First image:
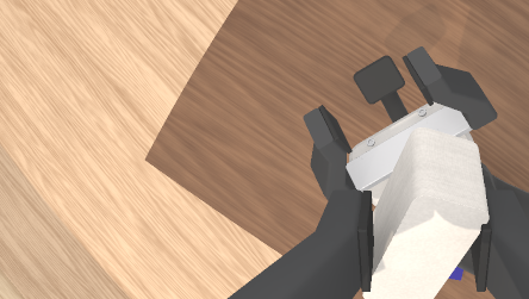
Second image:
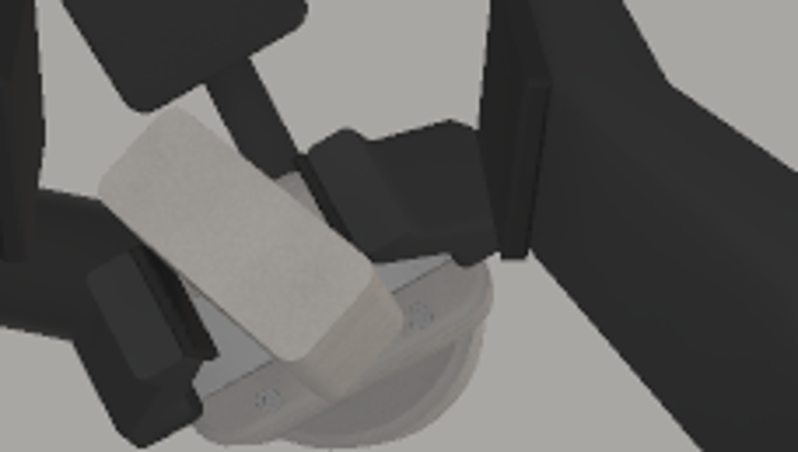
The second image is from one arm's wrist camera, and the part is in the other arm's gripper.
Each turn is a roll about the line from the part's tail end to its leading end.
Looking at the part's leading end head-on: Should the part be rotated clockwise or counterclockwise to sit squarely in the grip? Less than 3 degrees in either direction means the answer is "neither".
clockwise
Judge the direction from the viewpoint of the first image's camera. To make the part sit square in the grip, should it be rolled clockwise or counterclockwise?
counterclockwise
